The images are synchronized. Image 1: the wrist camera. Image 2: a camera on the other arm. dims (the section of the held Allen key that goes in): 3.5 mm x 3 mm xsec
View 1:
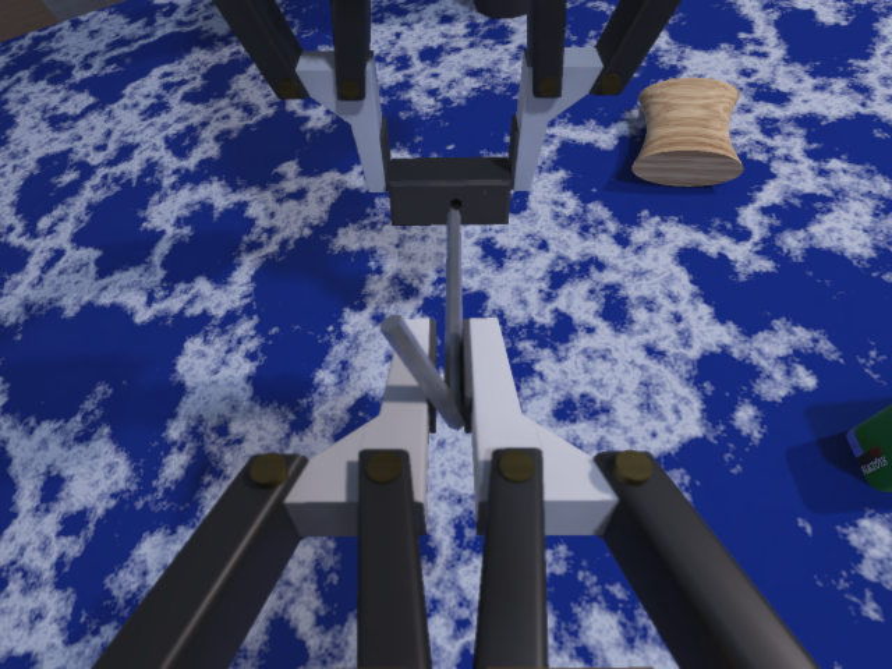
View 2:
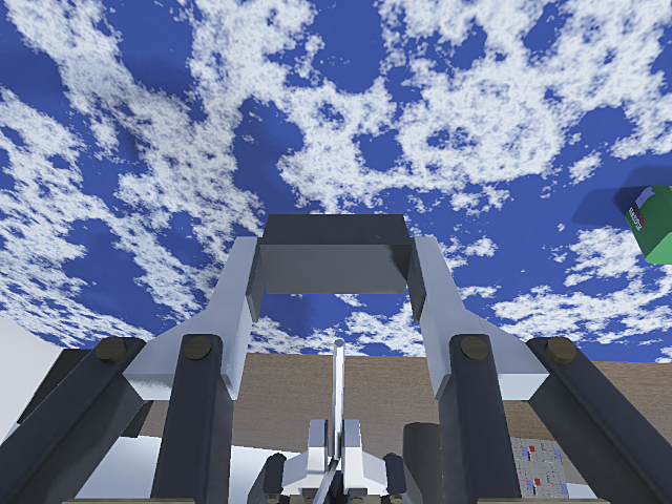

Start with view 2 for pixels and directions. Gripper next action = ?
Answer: Turn the held Allen key 23° clockwise, as seen from its rear end. Shift the held Allen key 0.1 cm right and 0.7 cm to the far side. Then slide it straight in.
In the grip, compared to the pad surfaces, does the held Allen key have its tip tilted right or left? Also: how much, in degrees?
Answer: Right, 1°
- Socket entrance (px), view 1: (455,204)
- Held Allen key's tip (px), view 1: (453,214)
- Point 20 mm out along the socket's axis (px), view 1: (456,243)
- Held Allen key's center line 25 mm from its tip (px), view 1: (453,273)
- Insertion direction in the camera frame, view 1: [0.00, -0.69, 0.72]
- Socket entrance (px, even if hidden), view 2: (342,279)
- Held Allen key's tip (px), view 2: (339,342)
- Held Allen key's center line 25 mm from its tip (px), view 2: (337,396)
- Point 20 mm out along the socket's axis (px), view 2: (341,331)
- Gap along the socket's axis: 1.7 cm
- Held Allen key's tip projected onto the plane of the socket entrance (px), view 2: (339,296)
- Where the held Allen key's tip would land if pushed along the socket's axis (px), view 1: (453,182)
